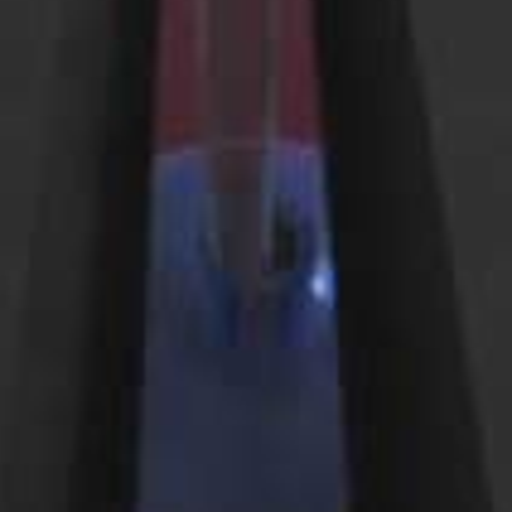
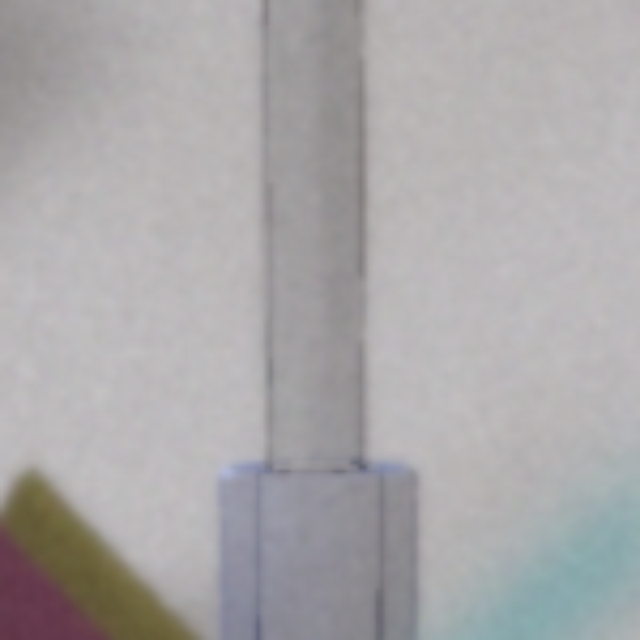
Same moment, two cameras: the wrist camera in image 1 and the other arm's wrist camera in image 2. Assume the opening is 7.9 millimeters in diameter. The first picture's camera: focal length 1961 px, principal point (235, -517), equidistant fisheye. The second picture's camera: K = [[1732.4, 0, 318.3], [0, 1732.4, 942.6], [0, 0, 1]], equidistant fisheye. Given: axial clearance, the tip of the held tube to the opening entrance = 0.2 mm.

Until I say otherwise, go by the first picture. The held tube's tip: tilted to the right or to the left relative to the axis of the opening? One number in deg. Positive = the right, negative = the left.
0
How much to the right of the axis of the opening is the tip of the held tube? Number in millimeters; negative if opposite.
-2.2
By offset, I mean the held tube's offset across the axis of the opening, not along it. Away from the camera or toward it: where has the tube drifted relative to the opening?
Toward it
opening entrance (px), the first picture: (259, 243)
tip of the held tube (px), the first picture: (239, 254)
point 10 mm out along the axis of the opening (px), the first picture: (260, 209)
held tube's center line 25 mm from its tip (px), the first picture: (237, 162)
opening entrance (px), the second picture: (318, 466)
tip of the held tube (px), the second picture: (316, 466)
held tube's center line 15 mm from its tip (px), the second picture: (314, 222)
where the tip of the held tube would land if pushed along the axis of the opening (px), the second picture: (316, 469)
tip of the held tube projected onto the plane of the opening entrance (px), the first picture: (239, 255)
